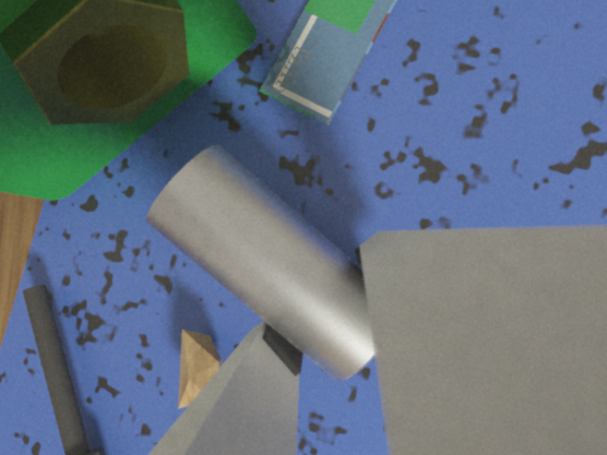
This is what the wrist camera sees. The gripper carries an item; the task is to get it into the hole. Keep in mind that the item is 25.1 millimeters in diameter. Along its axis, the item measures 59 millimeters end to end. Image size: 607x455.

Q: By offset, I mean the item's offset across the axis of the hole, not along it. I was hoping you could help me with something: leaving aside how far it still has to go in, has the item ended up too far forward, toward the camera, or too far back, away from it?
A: back
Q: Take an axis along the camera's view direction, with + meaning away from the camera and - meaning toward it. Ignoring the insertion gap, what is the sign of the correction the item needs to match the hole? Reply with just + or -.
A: -
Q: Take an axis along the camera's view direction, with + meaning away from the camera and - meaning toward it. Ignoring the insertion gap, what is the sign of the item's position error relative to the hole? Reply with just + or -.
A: +
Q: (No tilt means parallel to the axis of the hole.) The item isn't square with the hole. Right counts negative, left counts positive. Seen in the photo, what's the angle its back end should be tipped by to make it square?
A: 16.1°
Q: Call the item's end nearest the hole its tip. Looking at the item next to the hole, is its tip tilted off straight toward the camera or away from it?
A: Its tip is tilted off toward the camera.
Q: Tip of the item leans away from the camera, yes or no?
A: No
